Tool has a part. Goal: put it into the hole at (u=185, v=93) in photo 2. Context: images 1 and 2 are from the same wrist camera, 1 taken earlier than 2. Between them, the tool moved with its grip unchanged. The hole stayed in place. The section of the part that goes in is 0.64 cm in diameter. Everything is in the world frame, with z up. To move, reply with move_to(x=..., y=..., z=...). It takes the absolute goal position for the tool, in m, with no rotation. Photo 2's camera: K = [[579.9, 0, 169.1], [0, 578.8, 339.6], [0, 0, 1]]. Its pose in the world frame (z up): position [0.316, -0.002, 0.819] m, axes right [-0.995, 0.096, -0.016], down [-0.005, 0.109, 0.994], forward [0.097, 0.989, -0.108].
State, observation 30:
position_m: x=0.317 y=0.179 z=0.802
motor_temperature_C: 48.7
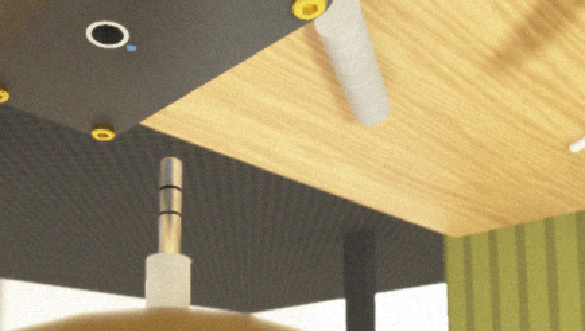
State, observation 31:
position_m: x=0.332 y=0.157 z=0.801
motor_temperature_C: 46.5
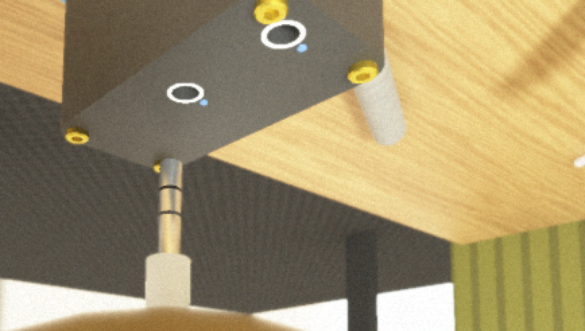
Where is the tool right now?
x=0.332 y=0.157 z=0.801
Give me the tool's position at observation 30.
x=0.317 y=0.179 z=0.802
